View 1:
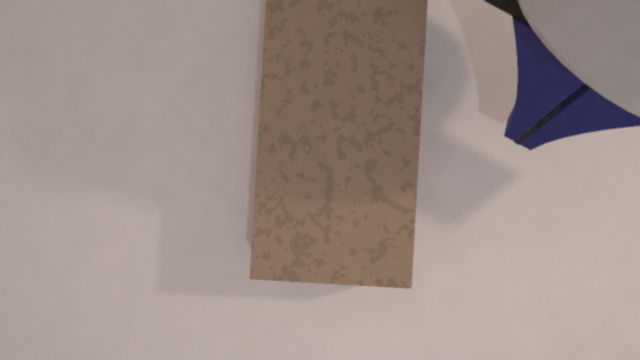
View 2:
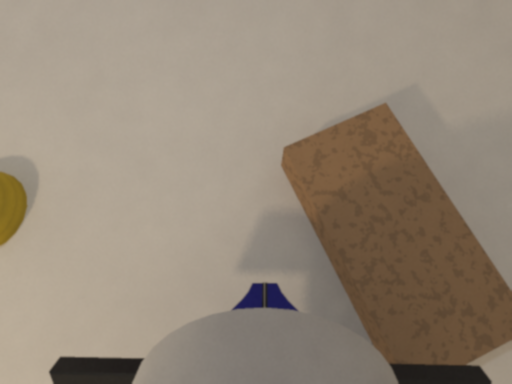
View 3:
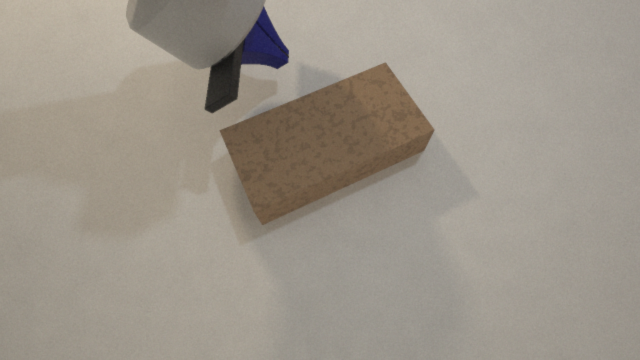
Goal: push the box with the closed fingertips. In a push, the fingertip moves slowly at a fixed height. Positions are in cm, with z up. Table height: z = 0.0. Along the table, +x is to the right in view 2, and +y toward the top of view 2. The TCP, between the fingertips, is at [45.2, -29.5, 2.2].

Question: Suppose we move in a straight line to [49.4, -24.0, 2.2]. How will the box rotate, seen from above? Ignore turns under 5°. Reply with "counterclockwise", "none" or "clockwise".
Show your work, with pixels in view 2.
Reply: The push goes from [264, 291] to [343, 181].
In view 2, it goes mostly up.
The center of mass is at [385, 232]. Projected to the push's height, it's at [392, 230].
The push's line passes left of the center of mass.
Pushing up, left of the center of mass, turns it clockwise.
Answer: clockwise
